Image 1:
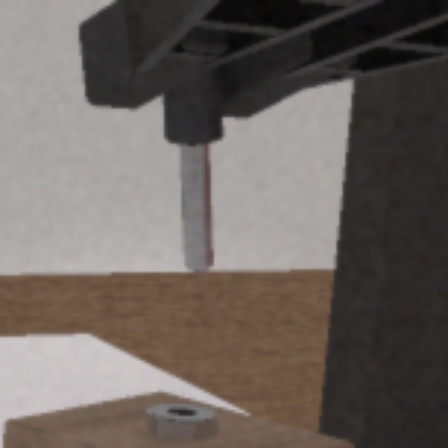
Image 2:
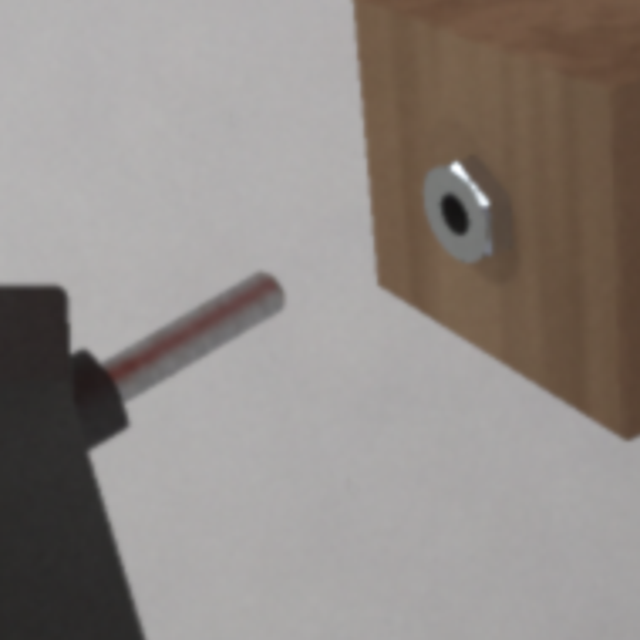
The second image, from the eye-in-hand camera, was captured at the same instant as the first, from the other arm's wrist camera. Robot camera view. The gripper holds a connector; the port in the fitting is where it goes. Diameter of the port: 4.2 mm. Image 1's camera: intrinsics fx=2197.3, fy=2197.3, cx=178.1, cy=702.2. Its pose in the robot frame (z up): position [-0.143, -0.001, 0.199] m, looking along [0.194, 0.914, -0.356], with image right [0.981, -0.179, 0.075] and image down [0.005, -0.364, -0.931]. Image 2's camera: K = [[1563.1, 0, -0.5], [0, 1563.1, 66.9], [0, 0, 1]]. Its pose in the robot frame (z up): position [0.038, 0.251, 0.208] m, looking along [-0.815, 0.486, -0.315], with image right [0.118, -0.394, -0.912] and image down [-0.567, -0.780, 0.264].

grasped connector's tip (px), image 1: (198, 268)

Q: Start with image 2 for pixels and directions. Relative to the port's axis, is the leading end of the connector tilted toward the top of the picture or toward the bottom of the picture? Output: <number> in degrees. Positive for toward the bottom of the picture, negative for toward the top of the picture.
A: -10

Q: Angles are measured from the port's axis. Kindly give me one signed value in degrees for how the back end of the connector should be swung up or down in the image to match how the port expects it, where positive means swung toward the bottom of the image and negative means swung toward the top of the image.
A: -10°
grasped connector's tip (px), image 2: (275, 287)
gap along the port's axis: 20.2 mm
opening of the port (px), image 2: (455, 214)
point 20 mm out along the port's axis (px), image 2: (271, 280)
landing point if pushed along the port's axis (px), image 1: (187, 414)

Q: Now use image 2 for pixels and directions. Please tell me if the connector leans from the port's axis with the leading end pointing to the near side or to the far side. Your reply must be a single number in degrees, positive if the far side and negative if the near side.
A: -5
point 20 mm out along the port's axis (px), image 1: (193, 268)
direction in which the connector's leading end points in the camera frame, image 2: [0.86, -0.44, 0.26]

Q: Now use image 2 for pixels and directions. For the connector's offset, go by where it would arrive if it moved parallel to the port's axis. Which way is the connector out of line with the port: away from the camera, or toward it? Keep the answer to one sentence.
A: It is out of line toward the camera.

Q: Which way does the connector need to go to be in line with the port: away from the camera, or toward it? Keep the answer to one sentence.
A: It needs to go away from the camera.
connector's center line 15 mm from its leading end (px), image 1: (194, 159)
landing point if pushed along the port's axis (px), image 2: (462, 220)
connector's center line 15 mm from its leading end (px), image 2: (133, 371)
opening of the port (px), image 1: (182, 412)

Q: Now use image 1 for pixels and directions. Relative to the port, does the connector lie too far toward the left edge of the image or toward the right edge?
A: It lies too far toward the right edge.
